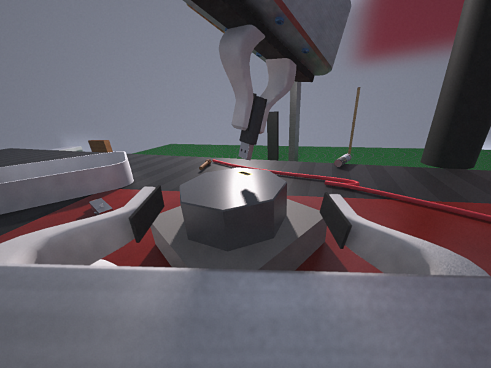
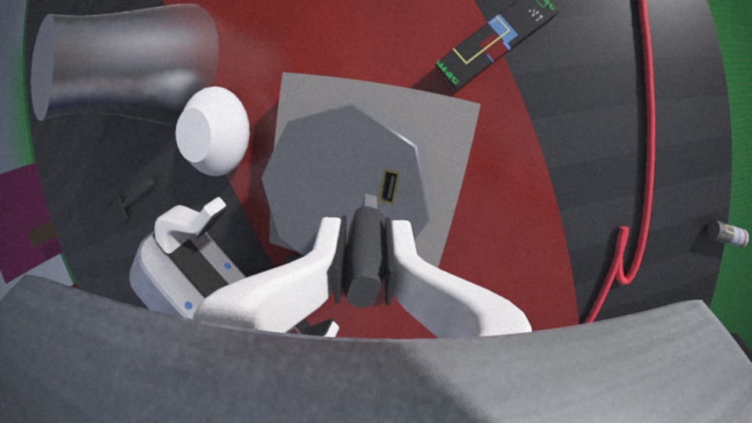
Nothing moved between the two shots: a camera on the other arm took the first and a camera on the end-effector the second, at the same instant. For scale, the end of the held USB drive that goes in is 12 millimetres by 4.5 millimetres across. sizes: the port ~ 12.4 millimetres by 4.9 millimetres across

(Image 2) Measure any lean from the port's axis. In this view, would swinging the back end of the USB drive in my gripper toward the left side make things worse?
No
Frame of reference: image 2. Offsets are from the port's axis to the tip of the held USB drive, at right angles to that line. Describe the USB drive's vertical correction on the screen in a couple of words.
Move it up
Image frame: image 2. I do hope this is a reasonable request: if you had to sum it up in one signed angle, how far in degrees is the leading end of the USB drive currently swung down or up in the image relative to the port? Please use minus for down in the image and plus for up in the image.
+9°
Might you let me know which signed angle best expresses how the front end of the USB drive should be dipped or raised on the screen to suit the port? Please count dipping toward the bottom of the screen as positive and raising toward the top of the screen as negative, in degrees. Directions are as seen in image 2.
+9°
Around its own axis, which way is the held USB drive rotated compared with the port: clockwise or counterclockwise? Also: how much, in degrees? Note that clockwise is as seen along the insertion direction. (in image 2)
9 degrees clockwise
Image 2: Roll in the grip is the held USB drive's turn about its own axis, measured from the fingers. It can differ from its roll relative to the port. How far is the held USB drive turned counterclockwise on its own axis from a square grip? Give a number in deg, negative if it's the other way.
-15
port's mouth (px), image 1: (244, 173)
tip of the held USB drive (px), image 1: (244, 158)
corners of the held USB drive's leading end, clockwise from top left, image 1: (238, 156), (242, 156), (250, 160), (246, 159)
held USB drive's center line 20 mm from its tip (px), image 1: (249, 132)
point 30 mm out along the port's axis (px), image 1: (242, 137)
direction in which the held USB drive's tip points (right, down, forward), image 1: [-0.22, 0.94, 0.27]
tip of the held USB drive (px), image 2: (366, 208)
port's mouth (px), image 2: (388, 187)
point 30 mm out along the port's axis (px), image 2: (369, 210)
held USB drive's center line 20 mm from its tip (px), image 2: (365, 238)
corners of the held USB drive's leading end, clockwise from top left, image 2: (365, 193), (377, 196), (367, 223), (356, 220)
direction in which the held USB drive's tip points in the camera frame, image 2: [-0.01, -0.47, 0.88]
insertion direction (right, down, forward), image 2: [0.25, -0.32, 0.92]
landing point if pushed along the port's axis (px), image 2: (376, 197)
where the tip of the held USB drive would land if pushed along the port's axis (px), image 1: (245, 176)
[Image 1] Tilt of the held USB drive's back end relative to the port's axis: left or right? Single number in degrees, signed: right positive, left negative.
16
